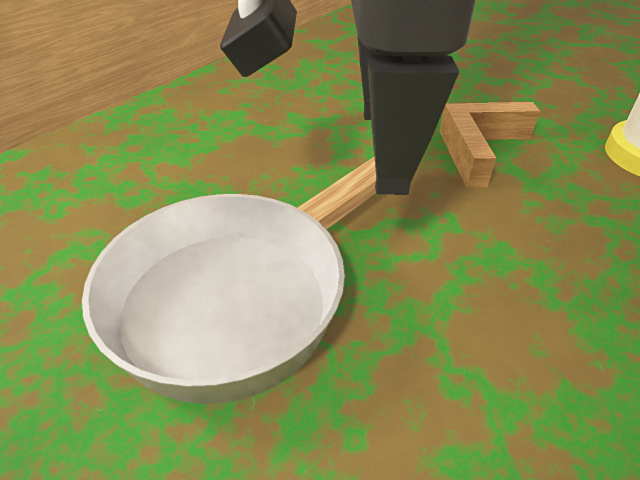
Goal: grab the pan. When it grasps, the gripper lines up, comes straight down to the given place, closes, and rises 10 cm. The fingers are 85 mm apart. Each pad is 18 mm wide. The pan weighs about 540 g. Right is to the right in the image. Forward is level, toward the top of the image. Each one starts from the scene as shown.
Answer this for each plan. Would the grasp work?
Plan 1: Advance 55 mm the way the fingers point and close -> No
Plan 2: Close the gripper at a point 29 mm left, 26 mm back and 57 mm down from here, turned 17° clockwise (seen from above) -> No
